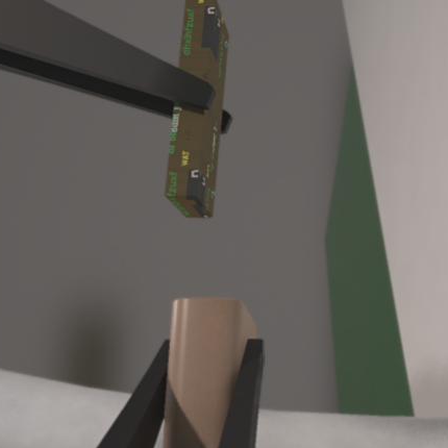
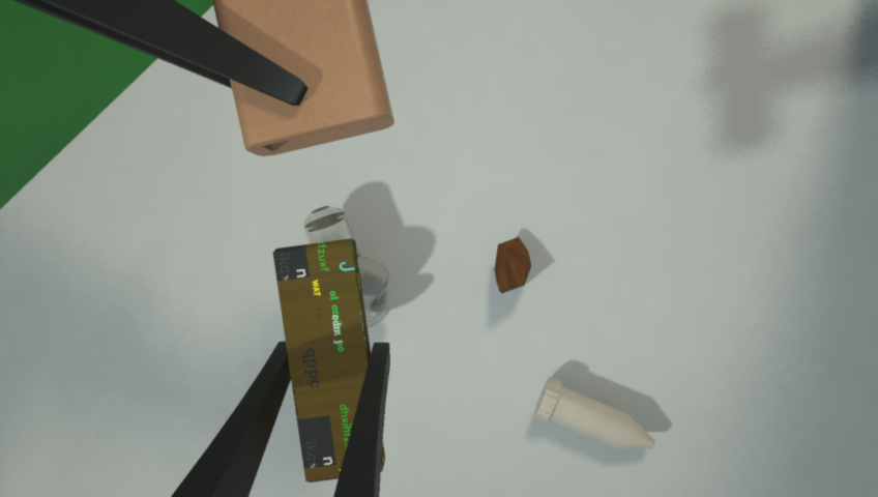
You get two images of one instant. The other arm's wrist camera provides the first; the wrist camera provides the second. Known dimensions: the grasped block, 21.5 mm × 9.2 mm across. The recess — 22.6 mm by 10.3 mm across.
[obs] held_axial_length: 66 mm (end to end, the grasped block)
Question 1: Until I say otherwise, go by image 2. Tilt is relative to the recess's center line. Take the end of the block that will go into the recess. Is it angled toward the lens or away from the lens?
Toward the lens
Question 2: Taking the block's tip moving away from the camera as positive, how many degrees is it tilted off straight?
-4°
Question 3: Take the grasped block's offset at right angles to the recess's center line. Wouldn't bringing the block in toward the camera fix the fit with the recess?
No
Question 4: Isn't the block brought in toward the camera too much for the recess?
Yes
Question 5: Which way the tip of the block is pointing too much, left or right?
It points too much to the right.
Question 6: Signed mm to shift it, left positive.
-3.6 mm
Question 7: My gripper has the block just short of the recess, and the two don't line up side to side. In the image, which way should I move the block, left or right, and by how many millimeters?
Right, 3.6 mm
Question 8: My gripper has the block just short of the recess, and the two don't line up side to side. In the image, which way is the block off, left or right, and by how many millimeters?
Left, 3.6 mm
